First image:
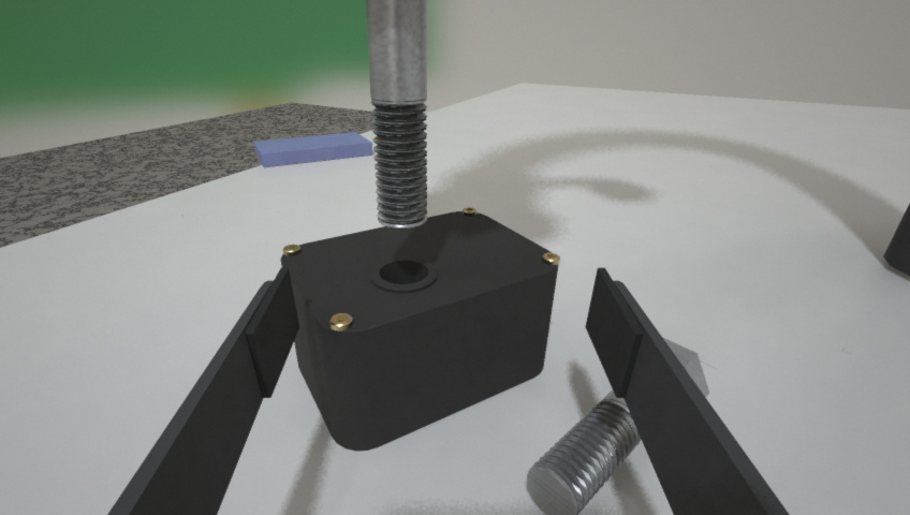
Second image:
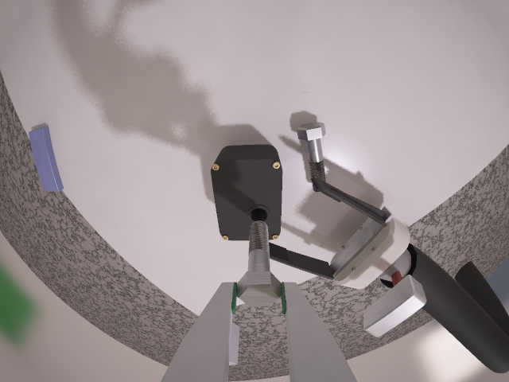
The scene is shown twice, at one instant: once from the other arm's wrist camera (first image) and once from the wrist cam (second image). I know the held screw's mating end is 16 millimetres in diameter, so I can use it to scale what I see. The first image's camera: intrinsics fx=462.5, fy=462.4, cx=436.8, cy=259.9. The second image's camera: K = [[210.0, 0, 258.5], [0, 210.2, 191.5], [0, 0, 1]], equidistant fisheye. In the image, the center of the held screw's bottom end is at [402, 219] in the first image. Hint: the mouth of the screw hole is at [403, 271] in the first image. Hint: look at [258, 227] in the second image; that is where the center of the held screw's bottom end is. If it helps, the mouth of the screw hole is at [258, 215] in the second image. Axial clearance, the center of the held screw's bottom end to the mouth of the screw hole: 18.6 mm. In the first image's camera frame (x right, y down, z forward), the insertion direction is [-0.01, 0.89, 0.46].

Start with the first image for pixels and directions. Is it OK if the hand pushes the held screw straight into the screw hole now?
Yes. It's lined up and straight, so guide it straight in.
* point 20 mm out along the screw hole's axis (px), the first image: [402, 215]
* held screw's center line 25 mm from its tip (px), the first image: [400, 139]
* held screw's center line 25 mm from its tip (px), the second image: [258, 246]
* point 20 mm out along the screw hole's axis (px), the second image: [258, 228]
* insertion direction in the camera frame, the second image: [0.00, -0.47, 0.88]
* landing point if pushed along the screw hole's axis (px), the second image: [258, 215]
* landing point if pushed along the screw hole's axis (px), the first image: [403, 271]
